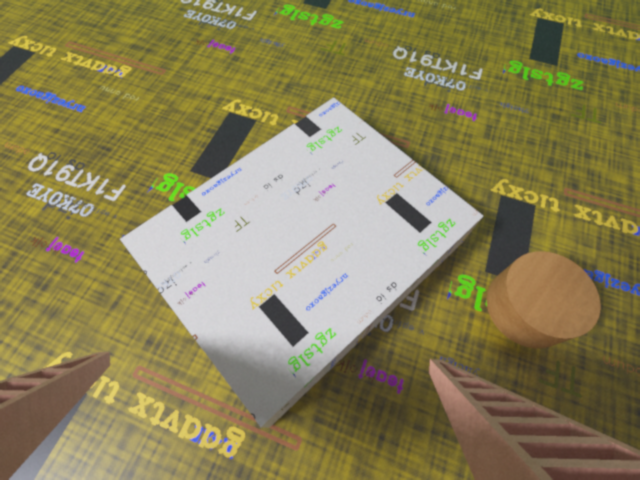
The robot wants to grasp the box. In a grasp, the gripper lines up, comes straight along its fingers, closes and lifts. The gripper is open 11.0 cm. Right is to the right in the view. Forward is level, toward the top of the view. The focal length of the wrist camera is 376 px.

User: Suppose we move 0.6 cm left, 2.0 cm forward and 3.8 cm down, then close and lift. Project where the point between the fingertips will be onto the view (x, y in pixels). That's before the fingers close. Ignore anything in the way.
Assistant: (268, 329)

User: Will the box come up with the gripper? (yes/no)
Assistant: no

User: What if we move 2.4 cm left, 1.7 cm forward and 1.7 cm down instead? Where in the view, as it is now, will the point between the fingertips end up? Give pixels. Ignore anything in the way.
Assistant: (218, 323)

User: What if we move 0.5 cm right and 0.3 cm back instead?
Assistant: (282, 370)

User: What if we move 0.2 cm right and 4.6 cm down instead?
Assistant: (286, 378)

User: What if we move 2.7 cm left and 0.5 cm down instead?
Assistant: (196, 364)
